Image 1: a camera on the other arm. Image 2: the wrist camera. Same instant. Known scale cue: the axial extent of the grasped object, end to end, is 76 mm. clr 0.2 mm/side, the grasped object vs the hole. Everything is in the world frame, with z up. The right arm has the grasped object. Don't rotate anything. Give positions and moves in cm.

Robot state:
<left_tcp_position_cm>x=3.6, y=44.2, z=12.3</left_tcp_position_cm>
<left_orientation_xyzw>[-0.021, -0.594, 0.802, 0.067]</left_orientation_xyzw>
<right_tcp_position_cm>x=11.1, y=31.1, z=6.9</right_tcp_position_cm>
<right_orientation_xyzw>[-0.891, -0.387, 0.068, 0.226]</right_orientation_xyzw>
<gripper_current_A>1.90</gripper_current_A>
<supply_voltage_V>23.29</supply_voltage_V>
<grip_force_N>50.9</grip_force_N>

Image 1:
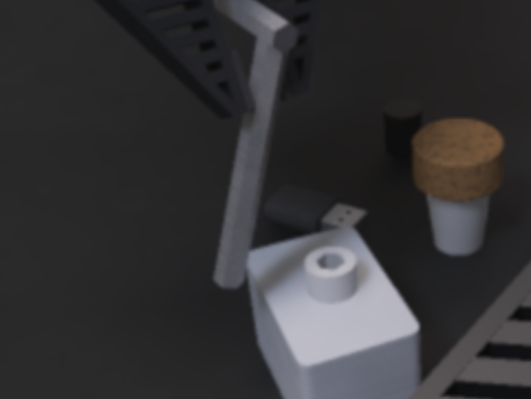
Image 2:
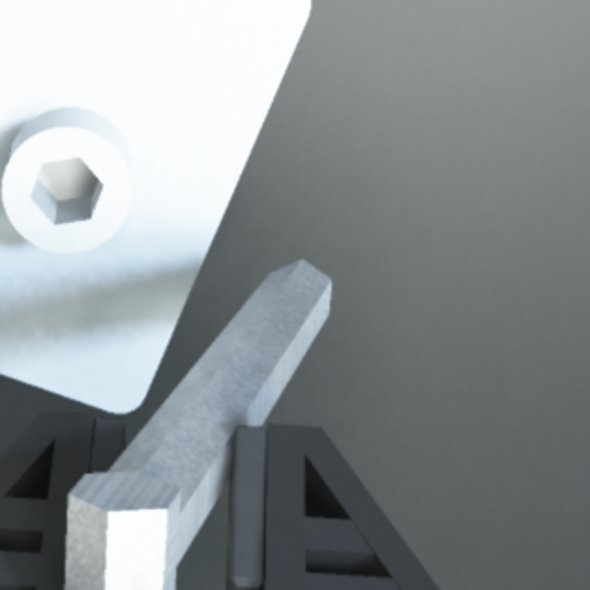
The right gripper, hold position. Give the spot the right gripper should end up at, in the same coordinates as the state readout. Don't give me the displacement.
x=11.1, y=31.1, z=6.9

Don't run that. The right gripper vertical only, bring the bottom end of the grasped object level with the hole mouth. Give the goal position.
x=11.1, y=31.1, z=6.8
